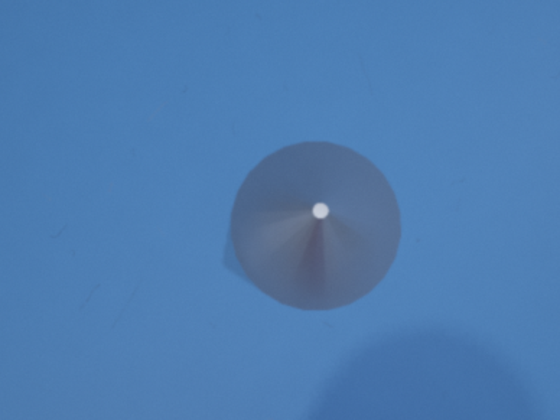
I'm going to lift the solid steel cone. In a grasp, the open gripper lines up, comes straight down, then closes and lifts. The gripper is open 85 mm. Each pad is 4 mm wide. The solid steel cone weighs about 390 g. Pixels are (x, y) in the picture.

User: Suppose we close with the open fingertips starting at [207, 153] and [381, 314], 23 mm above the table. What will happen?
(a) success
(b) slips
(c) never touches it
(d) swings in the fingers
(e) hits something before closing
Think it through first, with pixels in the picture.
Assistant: Way in: clear.
The fingers overlap it by 8 mm from their tips.
They meet a corner or a slope.
That's too steep for friction to hold.
Answer: b
